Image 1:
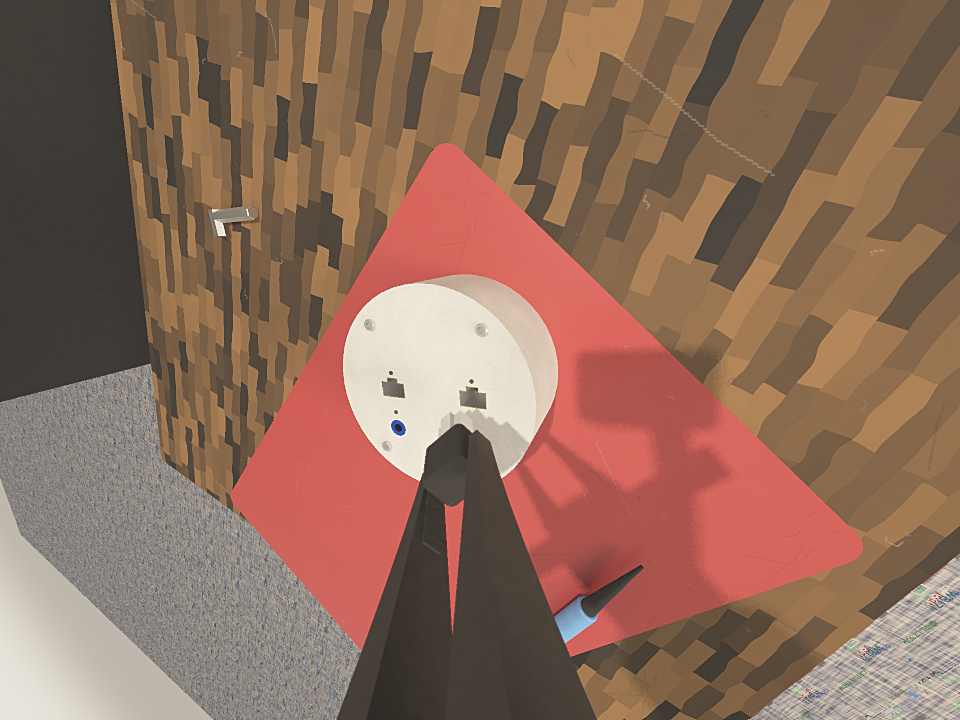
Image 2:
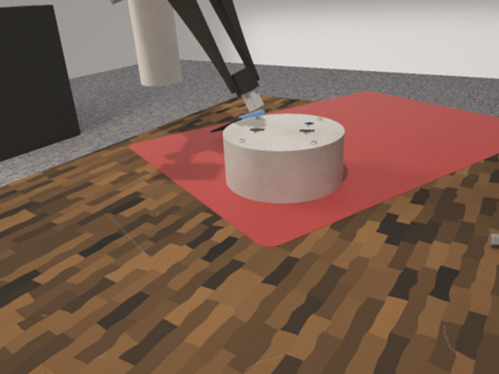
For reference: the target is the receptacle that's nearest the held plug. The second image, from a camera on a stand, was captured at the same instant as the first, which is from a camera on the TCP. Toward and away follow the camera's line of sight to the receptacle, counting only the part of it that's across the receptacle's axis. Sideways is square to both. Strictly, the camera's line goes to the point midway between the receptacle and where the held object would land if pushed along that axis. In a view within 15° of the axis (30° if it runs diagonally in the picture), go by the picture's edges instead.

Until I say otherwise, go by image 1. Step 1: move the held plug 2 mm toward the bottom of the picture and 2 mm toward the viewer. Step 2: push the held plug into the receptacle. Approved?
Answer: No. That move goes the wrong way. Tilt the held plug's rear end 22 degrees toward the top of the picture and 15 degrees away from the viewer, pivoting on its tip. Turn it 38 degrees clockwise, as seen from its rear end. Shift the held plug 2 mm toward the top of the picture and 2 mm toward the viewer. Then slide it straight in.
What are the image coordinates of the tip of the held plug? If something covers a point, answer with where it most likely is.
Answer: [455, 423]
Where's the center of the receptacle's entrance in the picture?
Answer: [472, 399]
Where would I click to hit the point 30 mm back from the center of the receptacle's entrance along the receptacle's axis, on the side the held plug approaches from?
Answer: [438, 432]
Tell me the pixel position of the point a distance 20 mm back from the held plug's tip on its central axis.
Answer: [455, 456]
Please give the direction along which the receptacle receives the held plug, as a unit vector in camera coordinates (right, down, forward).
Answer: [0.39, -0.29, 0.87]
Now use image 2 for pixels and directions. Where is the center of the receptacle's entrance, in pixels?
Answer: [257, 129]
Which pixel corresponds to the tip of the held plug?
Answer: [256, 108]
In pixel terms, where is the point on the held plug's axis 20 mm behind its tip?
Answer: [245, 85]
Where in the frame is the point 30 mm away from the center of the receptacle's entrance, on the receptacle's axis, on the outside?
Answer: [255, 93]
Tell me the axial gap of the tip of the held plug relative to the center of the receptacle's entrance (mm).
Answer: 17 mm
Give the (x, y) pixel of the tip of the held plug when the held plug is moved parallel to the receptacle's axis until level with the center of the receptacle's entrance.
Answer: [257, 128]
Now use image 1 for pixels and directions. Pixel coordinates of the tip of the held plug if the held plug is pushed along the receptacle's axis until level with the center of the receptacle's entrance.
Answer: [473, 406]
